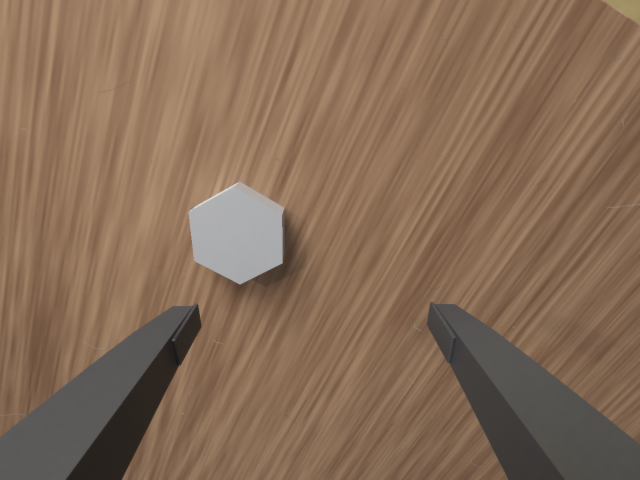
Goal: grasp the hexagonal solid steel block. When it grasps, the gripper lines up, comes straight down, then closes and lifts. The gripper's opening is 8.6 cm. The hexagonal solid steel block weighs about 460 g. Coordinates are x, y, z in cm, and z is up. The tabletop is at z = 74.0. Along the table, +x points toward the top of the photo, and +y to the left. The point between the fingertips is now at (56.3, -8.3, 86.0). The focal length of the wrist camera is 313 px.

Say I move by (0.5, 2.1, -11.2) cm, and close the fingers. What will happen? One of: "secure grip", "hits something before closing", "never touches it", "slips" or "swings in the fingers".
hits something before closing

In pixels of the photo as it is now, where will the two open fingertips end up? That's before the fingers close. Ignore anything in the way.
(222, 215) and (345, 215)

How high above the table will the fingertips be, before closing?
0.8 cm

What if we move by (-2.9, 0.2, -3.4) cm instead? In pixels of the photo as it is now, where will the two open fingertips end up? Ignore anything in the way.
(226, 323) and (394, 322)

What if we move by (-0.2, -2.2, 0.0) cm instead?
(258, 318) and (484, 316)

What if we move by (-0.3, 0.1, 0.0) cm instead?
(197, 322) and (423, 321)

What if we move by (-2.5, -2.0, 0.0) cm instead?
(259, 367) and (469, 364)
